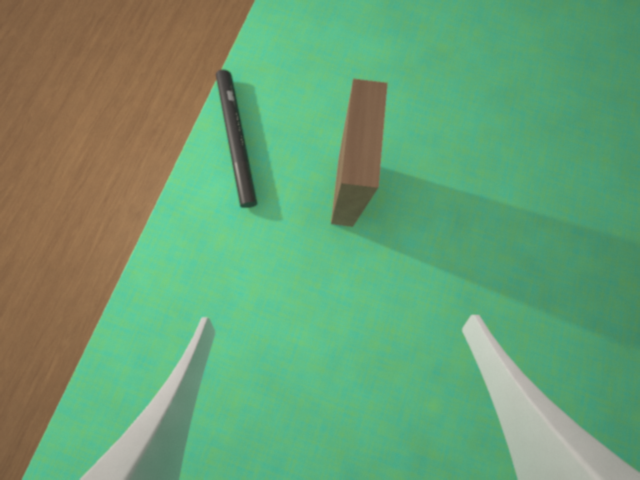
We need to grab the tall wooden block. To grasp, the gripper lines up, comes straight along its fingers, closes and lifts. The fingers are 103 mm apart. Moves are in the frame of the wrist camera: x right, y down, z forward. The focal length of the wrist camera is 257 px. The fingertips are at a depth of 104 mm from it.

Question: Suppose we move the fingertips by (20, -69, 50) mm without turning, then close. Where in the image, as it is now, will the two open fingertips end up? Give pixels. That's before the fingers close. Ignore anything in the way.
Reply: (281, 180) and (453, 180)

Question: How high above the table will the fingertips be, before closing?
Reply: 93 mm

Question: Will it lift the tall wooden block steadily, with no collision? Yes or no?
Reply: Yes

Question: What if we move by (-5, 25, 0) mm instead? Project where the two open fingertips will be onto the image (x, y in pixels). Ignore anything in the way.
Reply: (199, 386) and (454, 382)

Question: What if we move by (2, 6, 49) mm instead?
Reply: (249, 308) and (422, 306)

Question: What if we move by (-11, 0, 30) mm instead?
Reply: (214, 305) and (412, 303)

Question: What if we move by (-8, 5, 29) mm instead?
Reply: (220, 316) and (418, 314)

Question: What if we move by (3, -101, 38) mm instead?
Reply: (247, 117) and (433, 118)

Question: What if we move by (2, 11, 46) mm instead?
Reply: (249, 317) and (425, 315)

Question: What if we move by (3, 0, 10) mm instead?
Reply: (229, 317) and (461, 314)

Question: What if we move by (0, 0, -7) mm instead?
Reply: (203, 331) and (478, 328)
